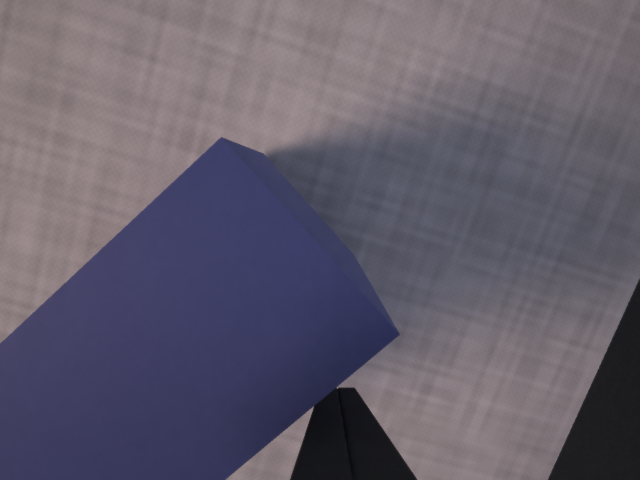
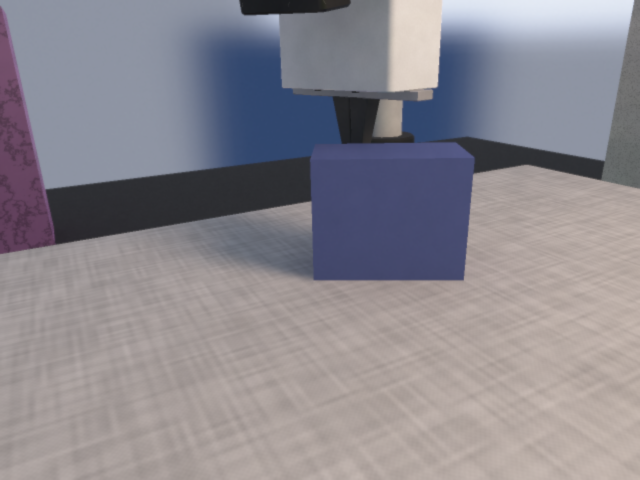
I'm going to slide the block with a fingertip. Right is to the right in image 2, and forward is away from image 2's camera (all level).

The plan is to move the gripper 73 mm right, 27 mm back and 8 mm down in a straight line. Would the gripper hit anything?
Yes.
